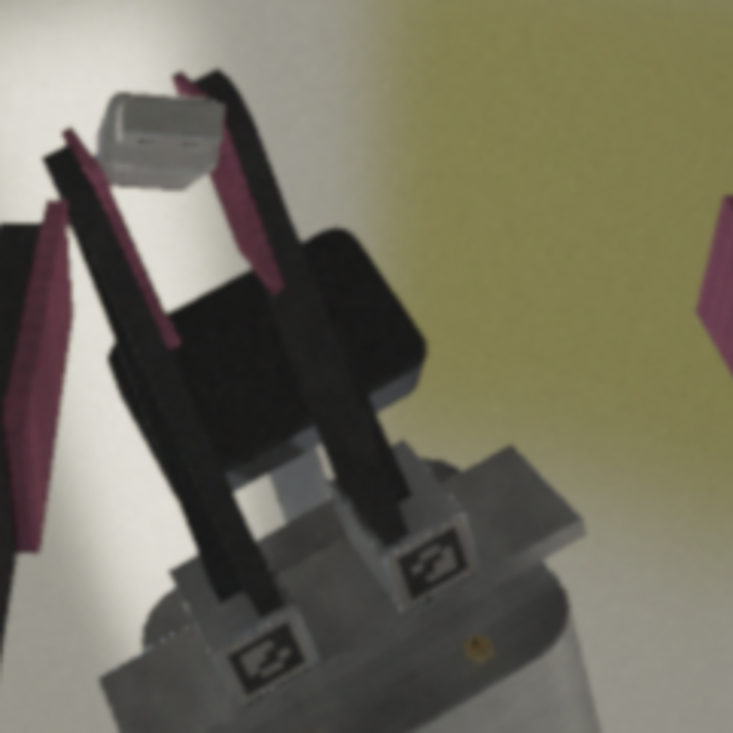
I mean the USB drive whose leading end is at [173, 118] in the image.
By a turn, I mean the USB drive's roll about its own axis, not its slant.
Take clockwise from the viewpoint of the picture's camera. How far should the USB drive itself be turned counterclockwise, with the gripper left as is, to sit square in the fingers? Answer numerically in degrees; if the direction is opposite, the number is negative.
31

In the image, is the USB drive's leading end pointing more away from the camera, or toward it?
toward
